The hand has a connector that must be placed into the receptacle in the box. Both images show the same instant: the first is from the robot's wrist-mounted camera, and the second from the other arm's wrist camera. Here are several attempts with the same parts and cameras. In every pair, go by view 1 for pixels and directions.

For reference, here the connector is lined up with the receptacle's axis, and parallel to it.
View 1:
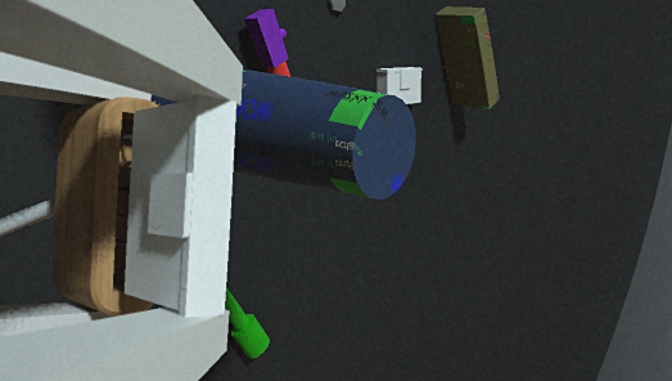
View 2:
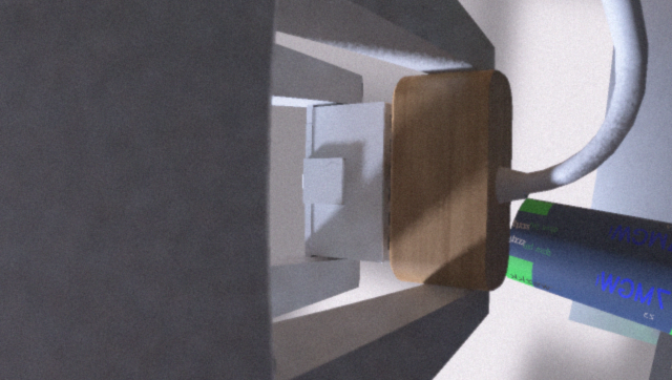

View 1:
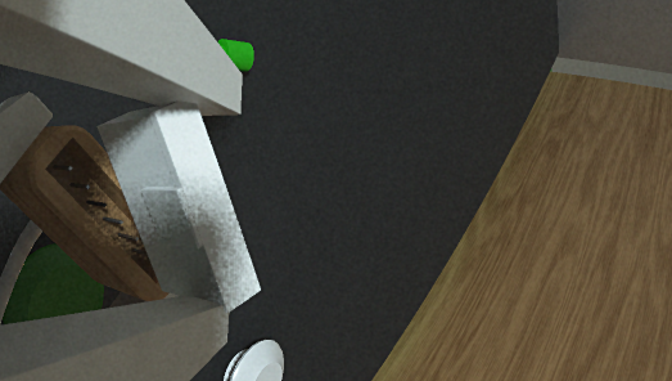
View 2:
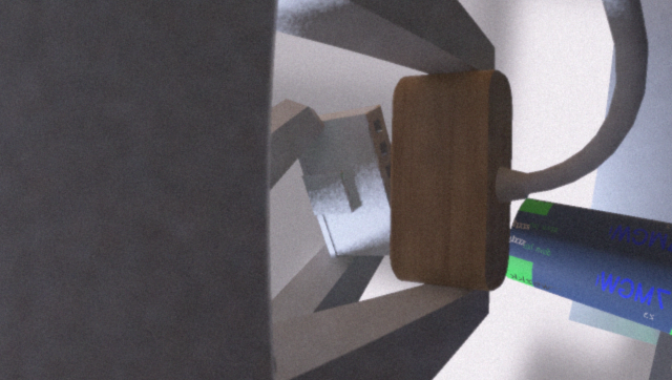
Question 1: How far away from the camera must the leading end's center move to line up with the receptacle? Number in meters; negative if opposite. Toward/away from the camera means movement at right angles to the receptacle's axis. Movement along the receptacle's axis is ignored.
-0.002
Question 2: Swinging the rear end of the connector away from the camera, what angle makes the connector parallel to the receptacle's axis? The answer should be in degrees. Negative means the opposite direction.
+4
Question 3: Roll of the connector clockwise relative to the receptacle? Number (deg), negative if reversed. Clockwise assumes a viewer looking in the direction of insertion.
+23
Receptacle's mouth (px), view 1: (116, 214)

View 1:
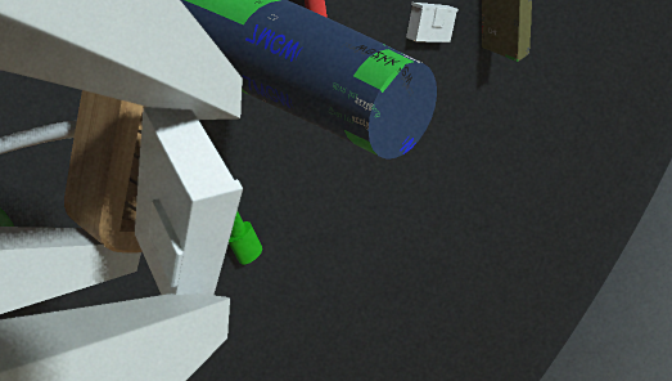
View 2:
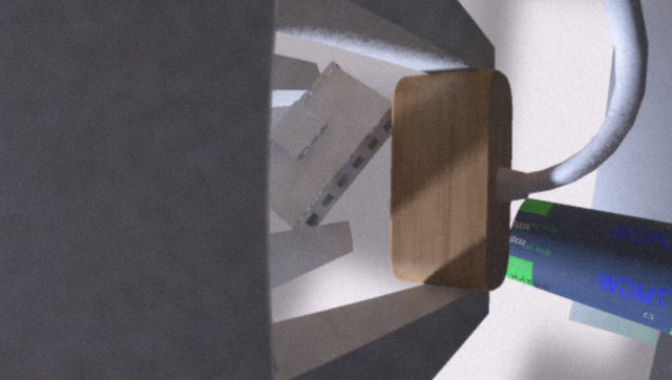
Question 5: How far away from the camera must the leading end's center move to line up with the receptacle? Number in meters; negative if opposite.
+0.005
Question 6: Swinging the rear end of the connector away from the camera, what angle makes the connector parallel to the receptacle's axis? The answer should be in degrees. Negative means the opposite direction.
-12
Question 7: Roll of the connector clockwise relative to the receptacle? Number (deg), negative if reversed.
-23
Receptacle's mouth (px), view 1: (152, 150)

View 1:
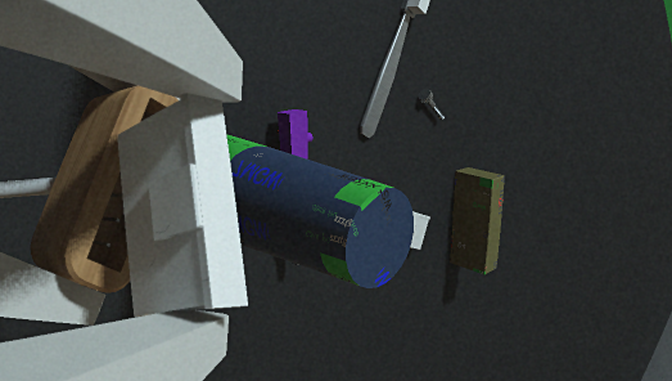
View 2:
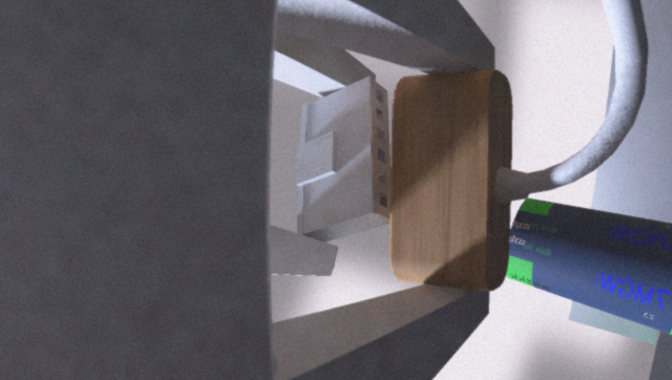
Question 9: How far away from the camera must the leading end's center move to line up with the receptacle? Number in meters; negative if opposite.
+0.003
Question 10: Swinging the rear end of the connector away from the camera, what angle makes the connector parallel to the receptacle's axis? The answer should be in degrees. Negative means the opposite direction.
-7
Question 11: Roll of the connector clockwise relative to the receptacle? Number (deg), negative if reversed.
-20
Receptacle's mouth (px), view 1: (135, 183)

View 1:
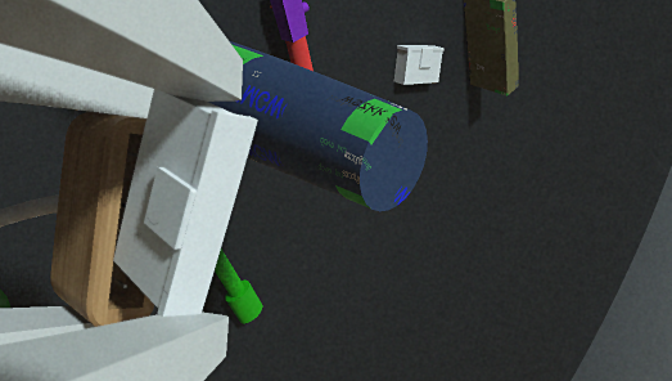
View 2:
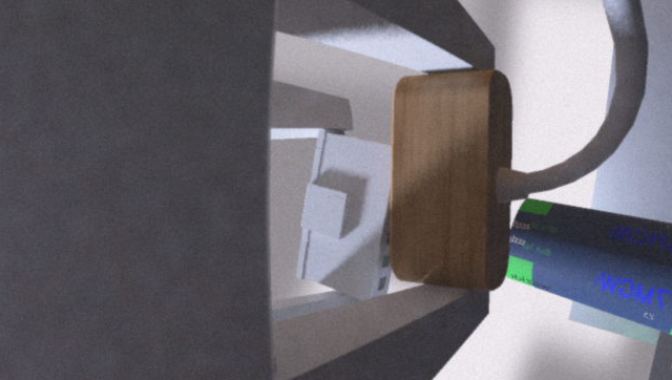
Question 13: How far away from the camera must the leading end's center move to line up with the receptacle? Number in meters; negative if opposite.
+0.003
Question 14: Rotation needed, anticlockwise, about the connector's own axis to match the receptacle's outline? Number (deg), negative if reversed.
0
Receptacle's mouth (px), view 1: (136, 223)

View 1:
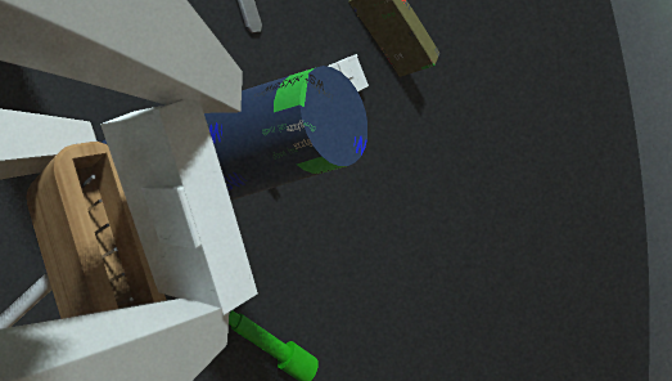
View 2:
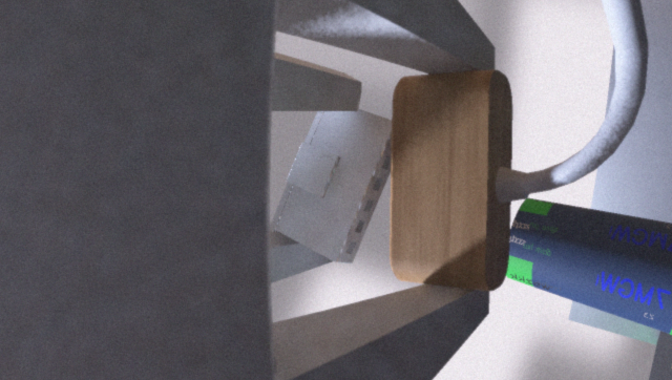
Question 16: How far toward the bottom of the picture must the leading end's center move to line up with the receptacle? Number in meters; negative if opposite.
+0.004
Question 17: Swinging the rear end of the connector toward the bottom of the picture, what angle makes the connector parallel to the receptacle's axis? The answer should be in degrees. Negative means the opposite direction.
-18
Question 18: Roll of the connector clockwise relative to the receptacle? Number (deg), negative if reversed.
-12
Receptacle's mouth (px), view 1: (114, 235)
